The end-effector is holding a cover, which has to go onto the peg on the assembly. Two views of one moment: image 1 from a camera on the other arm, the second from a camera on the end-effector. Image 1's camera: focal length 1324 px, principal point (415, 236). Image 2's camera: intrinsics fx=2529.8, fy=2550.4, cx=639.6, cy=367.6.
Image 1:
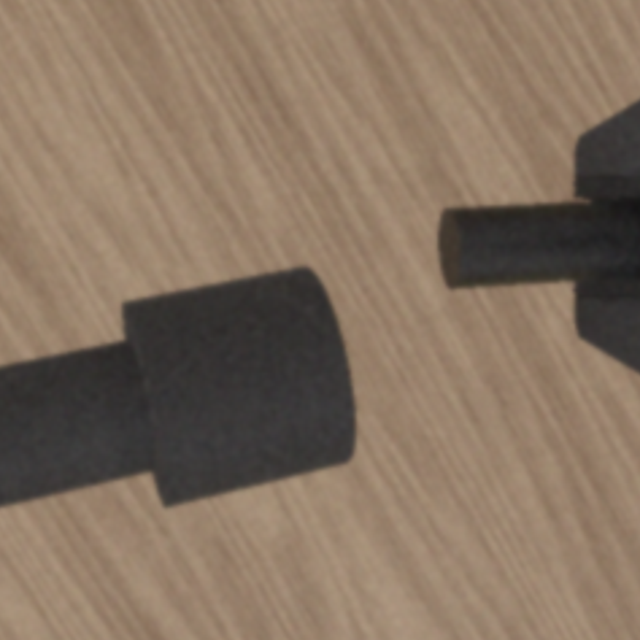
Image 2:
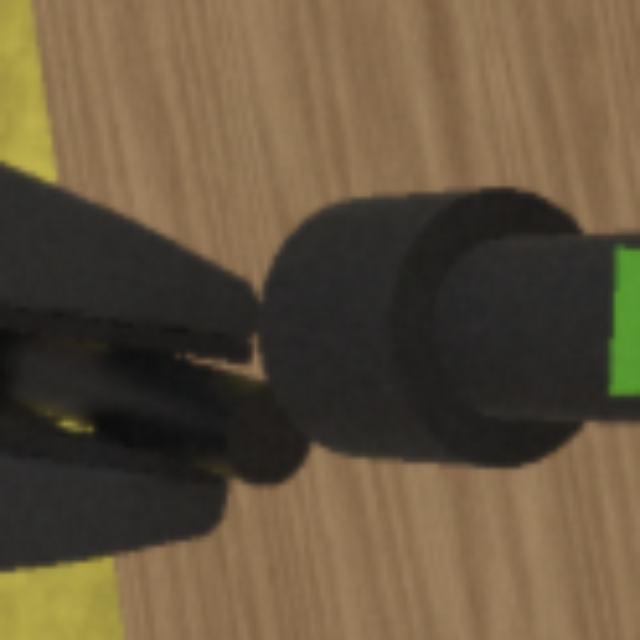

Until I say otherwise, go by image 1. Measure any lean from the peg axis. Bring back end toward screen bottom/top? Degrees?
Toward screen top, 8°
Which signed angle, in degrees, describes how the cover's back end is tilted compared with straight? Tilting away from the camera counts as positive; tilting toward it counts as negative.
-2°
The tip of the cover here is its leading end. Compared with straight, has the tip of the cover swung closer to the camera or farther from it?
farther
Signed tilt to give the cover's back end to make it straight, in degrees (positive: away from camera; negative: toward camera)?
+2°
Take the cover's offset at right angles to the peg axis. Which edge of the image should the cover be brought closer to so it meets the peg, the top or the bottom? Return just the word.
top
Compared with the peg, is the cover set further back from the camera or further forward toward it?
Further forward
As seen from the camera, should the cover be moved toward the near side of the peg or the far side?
far
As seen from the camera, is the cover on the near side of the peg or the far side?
near
